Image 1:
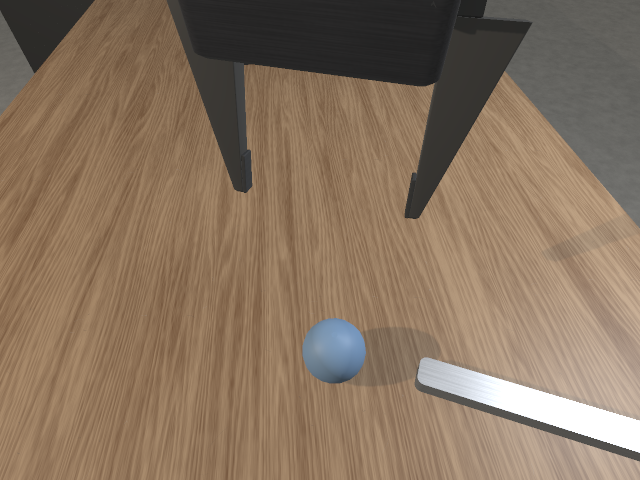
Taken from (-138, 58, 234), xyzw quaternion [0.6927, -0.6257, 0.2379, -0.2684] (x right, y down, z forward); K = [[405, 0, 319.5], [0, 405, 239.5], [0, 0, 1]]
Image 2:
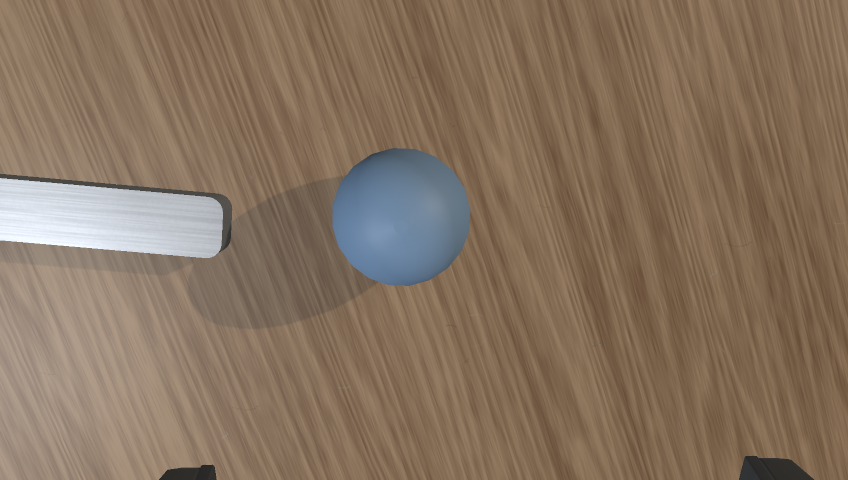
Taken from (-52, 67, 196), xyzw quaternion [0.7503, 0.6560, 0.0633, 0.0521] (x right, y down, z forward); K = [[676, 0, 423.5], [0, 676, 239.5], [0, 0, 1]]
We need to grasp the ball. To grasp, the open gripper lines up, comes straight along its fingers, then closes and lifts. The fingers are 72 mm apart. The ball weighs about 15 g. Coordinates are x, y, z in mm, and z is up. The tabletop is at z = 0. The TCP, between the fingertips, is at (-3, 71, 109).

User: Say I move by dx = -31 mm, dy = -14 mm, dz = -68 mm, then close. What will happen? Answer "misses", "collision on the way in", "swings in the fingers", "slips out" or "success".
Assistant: misses
